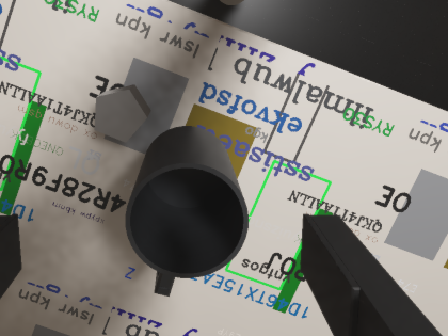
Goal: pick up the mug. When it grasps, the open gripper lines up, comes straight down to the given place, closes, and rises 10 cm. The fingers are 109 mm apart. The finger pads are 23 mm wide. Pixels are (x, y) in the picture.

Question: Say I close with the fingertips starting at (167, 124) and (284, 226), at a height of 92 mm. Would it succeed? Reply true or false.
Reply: false
